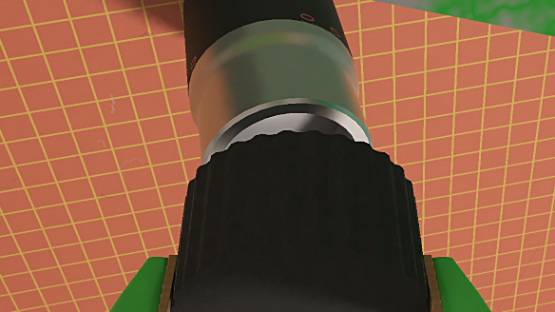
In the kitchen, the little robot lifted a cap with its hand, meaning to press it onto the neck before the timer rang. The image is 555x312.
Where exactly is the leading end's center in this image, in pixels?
(300, 206)
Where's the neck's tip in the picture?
(289, 166)
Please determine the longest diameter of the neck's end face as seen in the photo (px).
166 px
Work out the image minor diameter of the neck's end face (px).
116 px
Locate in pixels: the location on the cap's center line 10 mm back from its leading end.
(300, 255)
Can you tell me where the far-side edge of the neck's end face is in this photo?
(300, 220)
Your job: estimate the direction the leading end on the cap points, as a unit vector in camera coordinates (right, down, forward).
[0.00, -0.66, 0.75]
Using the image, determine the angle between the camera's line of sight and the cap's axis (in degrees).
54°
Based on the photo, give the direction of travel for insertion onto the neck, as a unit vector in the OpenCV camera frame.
[-0.15, -0.59, 0.80]
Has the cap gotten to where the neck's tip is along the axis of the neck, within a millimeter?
No
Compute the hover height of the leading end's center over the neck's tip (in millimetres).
18.8 mm
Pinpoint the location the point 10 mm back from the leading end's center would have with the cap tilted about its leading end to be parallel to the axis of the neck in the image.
(309, 251)
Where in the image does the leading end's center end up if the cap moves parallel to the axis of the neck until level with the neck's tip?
(285, 134)
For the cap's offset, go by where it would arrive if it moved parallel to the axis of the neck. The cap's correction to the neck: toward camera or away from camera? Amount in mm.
Away from camera, 9.0 mm.
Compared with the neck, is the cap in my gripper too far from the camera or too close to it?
It's too close to the camera.
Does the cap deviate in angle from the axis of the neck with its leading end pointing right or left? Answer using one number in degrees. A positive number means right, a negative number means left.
9
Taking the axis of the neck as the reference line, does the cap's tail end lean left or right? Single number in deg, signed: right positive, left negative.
-9
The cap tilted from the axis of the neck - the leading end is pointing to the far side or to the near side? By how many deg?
Near side, 4°
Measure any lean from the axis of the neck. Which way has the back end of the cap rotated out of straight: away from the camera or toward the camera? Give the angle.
Away from the camera, 4°
